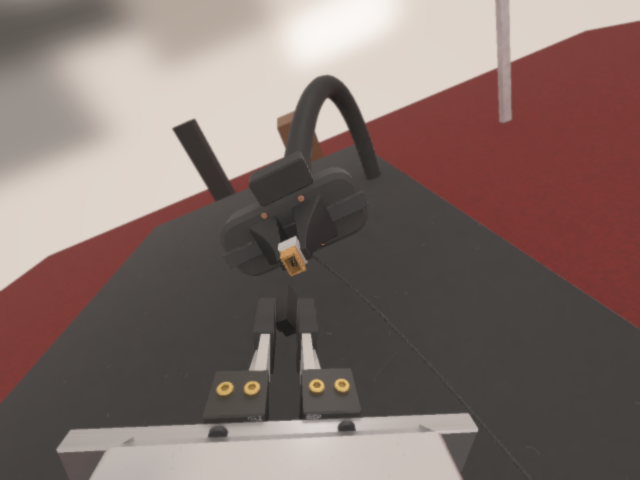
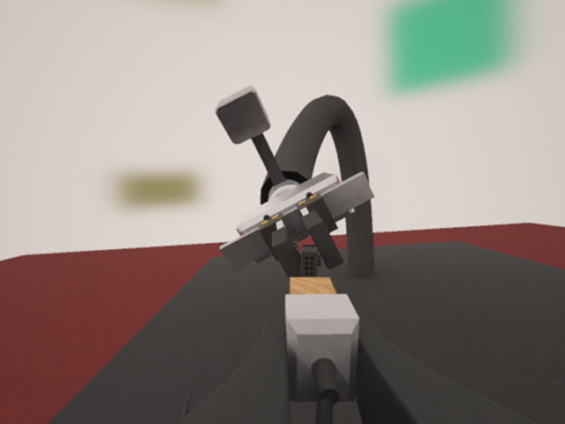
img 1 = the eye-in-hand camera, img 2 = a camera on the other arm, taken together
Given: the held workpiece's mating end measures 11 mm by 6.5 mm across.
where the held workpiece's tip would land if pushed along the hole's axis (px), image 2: x=320, y=304
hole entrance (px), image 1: x=292, y=264
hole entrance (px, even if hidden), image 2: x=309, y=302
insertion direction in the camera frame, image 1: [-0.08, -0.41, 0.91]
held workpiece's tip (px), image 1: x=287, y=291
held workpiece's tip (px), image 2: x=309, y=266
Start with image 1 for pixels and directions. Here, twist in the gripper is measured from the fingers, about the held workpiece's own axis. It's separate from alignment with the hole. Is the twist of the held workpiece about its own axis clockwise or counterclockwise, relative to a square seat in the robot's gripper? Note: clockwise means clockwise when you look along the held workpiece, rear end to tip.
counterclockwise
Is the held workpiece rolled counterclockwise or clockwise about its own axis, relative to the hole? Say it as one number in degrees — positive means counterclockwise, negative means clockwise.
1
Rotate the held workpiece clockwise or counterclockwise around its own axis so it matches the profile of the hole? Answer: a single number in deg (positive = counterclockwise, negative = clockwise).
-1
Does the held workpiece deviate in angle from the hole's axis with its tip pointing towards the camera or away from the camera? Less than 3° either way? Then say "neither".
towards
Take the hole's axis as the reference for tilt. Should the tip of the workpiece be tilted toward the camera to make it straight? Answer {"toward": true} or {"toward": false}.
{"toward": false}
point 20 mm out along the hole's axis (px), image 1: x=292, y=280
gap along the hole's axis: 27.9 mm
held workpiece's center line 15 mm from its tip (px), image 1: x=286, y=312
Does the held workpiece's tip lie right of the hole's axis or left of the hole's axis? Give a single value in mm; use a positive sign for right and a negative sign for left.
-2.6
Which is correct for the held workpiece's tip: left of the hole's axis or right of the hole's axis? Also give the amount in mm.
2.6 mm left
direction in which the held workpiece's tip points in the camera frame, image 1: [-0.05, -0.63, 0.78]
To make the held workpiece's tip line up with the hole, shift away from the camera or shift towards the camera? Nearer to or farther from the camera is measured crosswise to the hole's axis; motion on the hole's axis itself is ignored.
towards
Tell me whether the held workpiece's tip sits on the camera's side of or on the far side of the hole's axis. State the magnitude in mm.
1.9 mm to the far side
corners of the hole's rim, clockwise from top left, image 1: x=283, y=259, x=293, y=255, x=301, y=269, x=292, y=274
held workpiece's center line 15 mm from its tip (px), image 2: x=309, y=260
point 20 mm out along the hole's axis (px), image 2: x=302, y=273
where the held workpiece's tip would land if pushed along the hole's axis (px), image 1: x=288, y=267
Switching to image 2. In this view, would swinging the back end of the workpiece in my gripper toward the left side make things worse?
No
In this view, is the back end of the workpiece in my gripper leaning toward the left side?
No
